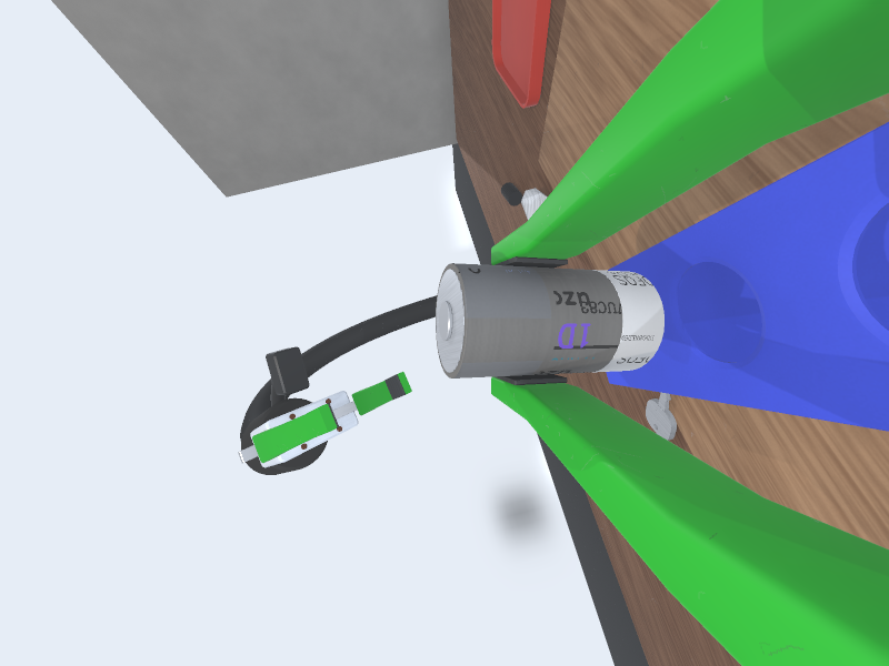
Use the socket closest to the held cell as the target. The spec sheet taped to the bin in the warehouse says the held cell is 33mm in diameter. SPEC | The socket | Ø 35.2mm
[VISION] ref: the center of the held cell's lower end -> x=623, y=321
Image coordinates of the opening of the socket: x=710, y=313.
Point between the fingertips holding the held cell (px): x=514, y=321
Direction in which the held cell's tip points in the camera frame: [0.96, 0.00, 0.27]
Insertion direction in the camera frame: [0.97, -0.24, 0.03]
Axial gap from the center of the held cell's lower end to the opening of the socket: 30.2 mm
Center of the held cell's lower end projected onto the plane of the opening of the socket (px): x=708, y=299
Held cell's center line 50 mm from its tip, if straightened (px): x=479, y=357
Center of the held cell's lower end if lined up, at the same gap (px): x=625, y=334

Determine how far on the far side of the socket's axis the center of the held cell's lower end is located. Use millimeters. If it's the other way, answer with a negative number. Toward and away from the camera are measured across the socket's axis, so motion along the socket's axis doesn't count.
-1.5

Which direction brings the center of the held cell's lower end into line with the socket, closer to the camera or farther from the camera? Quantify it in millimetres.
Farther, 1.5 mm

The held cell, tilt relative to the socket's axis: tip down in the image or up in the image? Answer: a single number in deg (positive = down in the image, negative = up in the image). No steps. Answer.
11

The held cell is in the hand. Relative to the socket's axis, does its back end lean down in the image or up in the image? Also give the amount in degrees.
Up, 11°

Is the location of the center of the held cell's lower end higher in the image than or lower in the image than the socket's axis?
Higher

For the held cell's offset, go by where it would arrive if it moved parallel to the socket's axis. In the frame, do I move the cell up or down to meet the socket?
down

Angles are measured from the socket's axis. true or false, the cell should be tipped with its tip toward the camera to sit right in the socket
true

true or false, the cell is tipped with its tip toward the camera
false
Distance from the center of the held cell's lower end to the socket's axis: 4.8 mm
